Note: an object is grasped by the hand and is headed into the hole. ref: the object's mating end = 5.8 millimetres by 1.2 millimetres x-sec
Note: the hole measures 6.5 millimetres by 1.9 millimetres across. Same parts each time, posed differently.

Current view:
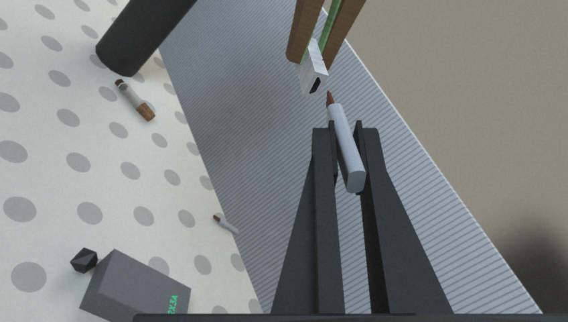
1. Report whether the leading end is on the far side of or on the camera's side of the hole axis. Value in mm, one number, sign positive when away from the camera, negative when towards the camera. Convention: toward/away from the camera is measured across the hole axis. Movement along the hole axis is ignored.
-2.8
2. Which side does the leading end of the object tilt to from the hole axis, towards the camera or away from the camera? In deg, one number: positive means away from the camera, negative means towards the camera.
0
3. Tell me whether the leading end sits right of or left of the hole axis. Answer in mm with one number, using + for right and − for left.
2.6
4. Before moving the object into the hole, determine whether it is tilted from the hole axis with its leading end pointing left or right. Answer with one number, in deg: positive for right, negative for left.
0
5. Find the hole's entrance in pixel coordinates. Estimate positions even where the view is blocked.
(315, 86)
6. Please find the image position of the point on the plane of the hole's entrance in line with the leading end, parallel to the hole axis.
(321, 76)

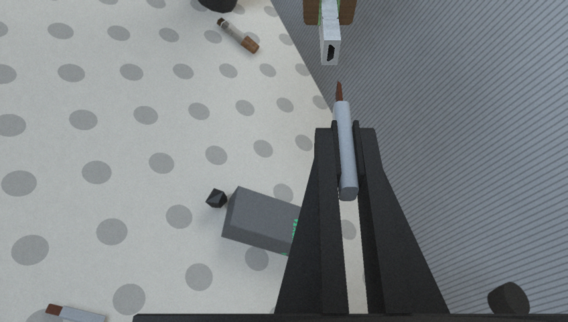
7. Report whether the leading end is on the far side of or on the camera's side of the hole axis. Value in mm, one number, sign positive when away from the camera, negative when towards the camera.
3.0
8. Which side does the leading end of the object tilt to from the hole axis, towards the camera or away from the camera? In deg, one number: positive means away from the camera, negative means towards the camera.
0
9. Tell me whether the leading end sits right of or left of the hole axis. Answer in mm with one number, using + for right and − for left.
1.2
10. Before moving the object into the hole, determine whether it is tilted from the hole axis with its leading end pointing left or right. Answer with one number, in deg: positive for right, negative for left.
0
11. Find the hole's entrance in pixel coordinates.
(330, 53)
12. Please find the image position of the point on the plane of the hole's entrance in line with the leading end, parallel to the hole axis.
(335, 60)

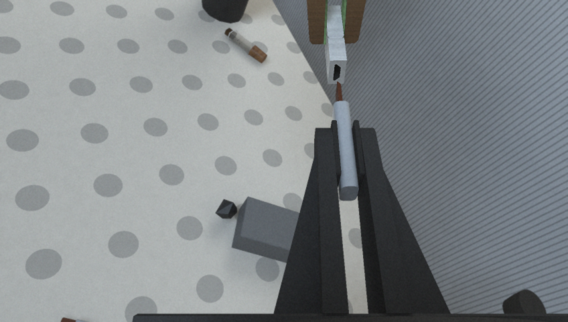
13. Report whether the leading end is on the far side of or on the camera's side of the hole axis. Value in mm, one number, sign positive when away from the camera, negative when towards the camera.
0.1
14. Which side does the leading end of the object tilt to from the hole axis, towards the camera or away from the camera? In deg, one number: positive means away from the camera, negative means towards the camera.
0
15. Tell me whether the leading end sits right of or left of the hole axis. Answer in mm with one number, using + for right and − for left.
-0.1
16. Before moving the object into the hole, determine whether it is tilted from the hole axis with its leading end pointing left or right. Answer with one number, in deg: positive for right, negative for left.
0
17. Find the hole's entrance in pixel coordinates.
(337, 72)
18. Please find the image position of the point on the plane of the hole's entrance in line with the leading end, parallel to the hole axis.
(336, 72)

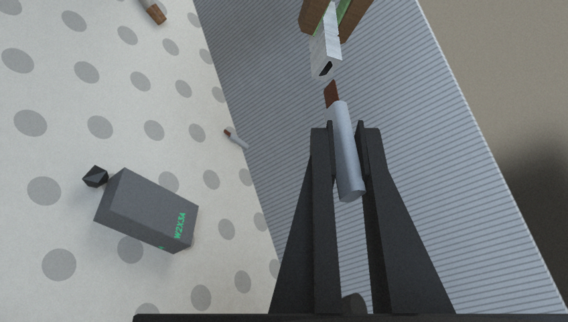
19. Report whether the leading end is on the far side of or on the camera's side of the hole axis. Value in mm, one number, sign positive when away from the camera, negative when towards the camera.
1.5
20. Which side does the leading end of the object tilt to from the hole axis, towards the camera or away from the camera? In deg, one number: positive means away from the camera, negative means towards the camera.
-4
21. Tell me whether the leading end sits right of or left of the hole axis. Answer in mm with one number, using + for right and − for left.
0.5
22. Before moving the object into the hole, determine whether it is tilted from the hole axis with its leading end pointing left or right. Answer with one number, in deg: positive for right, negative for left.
-4
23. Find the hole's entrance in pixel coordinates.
(326, 69)
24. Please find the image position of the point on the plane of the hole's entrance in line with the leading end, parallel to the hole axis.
(328, 72)

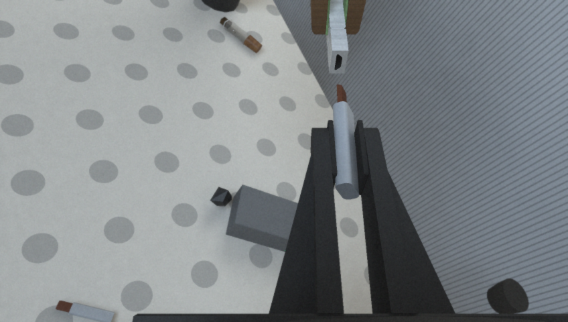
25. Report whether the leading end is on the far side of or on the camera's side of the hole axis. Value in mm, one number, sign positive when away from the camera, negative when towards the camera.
-1.2
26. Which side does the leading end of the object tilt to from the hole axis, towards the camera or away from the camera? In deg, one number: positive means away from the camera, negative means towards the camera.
5
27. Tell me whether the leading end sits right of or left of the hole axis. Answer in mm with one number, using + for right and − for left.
0.3
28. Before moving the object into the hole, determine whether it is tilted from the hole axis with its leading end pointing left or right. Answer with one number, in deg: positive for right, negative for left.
2
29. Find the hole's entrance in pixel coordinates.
(338, 62)
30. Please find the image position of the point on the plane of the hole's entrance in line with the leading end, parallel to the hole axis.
(339, 59)

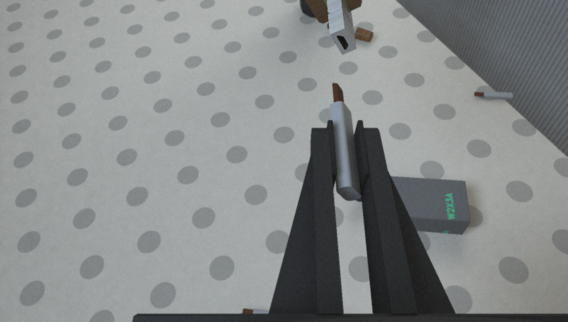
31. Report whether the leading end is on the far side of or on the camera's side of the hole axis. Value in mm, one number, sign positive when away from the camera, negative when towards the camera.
0.0
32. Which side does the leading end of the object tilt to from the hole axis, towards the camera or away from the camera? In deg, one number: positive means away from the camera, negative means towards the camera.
1
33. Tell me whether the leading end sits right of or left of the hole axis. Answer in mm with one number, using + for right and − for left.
-2.8
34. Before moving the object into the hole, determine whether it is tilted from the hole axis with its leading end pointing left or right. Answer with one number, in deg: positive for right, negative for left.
0
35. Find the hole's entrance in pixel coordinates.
(343, 42)
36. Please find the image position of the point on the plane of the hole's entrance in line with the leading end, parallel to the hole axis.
(334, 43)

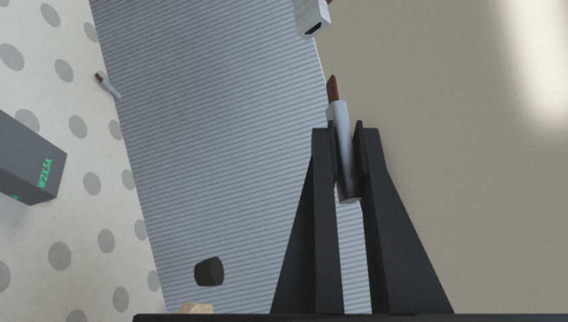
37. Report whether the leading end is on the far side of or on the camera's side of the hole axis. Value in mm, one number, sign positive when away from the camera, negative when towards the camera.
-1.4
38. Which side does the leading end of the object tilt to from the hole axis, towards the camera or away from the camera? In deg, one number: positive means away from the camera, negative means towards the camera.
-9
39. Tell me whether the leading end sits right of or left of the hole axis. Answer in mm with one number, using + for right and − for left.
2.3
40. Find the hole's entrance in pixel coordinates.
(313, 29)
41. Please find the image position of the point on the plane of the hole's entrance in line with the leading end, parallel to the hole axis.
(321, 24)

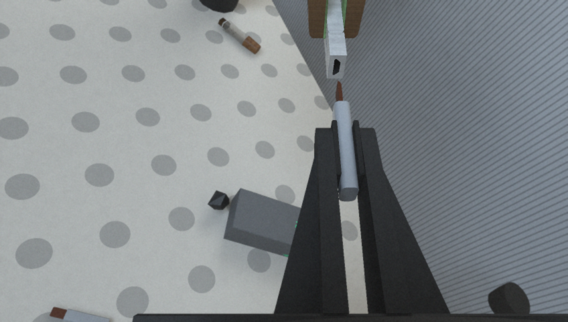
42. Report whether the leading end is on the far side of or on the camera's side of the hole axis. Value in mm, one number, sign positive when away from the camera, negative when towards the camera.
0.0
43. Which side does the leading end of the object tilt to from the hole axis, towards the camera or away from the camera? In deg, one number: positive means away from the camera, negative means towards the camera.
0
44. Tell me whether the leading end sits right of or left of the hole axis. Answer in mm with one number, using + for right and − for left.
0.0
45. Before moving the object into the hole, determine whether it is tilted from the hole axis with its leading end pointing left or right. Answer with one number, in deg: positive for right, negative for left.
0
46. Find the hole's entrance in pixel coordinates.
(336, 67)
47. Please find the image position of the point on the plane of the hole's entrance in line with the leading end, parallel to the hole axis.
(336, 67)
